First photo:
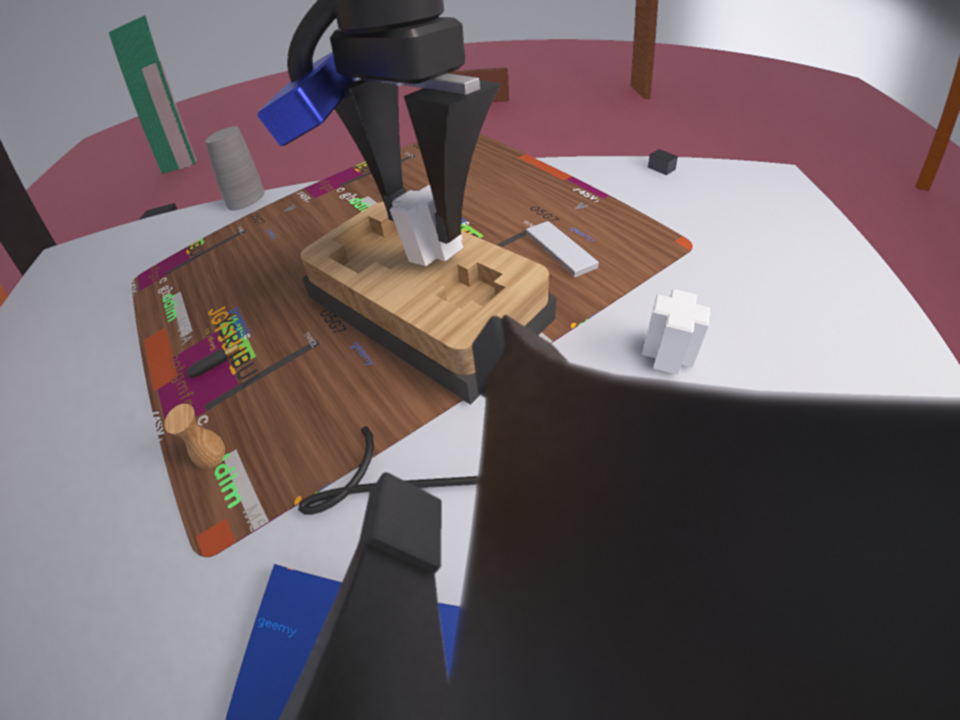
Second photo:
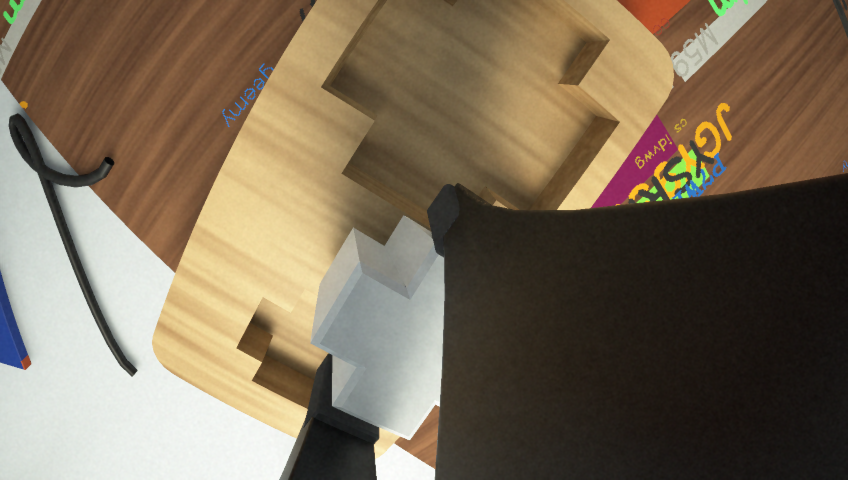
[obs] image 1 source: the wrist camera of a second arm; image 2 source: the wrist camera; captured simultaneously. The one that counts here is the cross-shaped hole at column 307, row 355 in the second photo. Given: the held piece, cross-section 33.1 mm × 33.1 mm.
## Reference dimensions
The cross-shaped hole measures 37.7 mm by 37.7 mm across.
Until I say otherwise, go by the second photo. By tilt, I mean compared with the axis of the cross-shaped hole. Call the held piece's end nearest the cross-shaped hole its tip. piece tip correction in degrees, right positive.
4.6
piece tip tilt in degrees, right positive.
-4.6
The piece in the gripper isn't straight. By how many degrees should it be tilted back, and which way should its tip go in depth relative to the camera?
12.3°, tip toward the camera
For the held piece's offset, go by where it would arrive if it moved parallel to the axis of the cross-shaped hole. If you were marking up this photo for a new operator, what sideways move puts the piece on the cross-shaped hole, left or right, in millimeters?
Left, 19.6 mm
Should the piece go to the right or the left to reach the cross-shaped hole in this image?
The left
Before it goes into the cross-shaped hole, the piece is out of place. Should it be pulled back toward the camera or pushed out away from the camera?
Pushed out
